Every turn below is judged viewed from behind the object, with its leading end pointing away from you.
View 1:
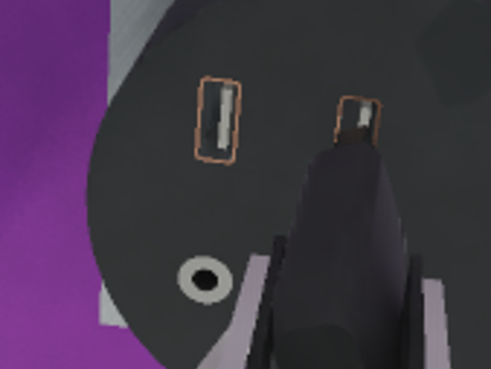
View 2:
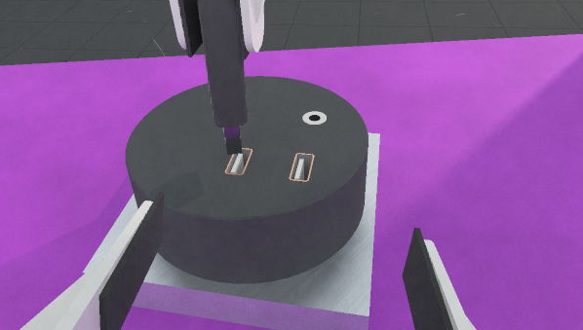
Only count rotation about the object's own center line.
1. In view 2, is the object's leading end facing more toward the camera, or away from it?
away
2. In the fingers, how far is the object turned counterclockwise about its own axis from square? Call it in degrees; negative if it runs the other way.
22.6
